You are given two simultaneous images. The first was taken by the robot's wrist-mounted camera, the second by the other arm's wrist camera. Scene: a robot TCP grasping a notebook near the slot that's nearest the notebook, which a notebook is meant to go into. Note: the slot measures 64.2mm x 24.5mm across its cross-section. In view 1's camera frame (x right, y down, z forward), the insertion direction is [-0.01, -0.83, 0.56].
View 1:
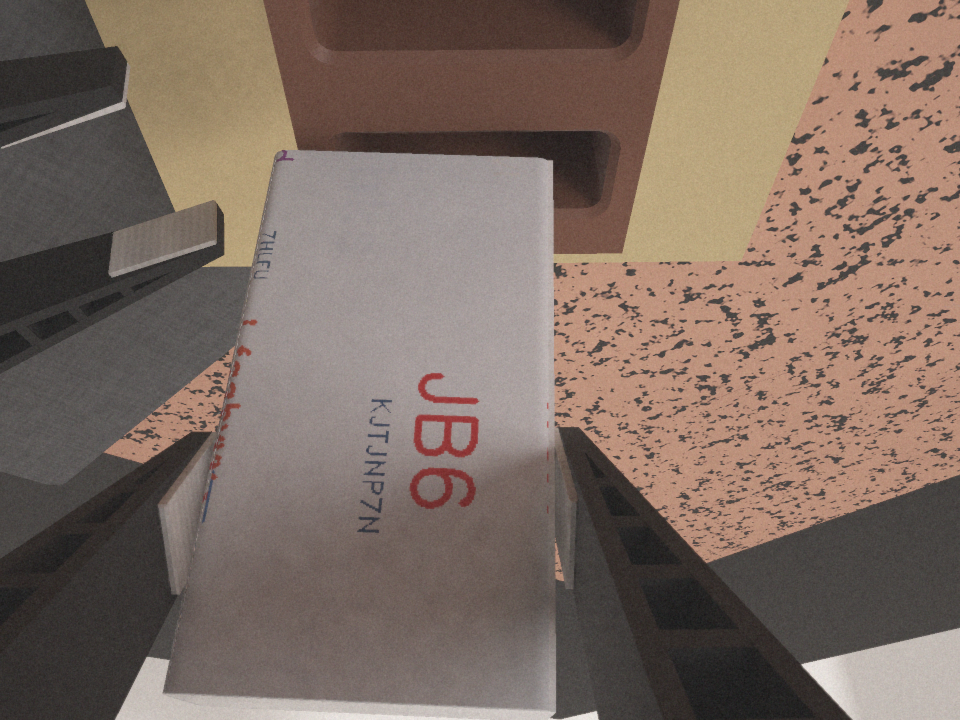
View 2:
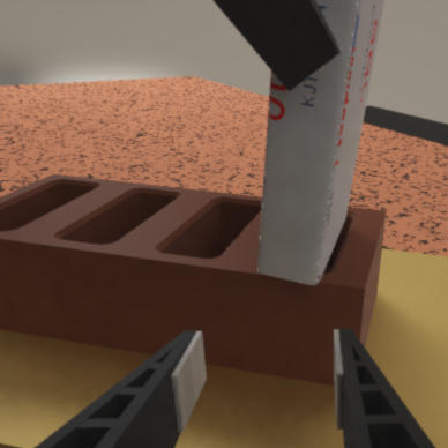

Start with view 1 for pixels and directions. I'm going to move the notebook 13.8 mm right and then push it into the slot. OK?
No. Swing the notebook's rear end 3.0° right and 6.3° towards the camera, pivoting on its tip. Then make that move, and push it straight in.
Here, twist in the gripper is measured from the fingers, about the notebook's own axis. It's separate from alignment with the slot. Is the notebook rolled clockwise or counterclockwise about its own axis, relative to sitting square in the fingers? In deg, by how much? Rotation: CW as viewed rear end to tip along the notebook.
counterclockwise, 0.2°
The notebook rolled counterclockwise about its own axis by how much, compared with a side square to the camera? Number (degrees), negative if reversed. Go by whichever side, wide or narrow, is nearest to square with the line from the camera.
+7.4
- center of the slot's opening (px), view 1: [473, 178]
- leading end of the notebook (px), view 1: [415, 188]
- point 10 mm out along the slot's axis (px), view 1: [473, 208]
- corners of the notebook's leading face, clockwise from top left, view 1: [271, 148], [553, 157], [545, 223], [292, 215]
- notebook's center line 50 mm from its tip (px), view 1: [396, 376]
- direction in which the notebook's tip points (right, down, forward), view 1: [0.04, -0.88, 0.47]
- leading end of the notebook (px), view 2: [306, 240]
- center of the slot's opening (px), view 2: [315, 235]
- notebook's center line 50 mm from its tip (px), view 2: [322, 116]
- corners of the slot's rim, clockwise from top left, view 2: [305, 207], [354, 212], [328, 272], [266, 264]
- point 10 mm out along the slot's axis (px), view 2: [316, 214]
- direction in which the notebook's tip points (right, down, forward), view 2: [-0.13, 0.82, 0.56]
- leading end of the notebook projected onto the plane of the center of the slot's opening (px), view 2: [306, 248]
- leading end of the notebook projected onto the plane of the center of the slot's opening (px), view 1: [415, 176]
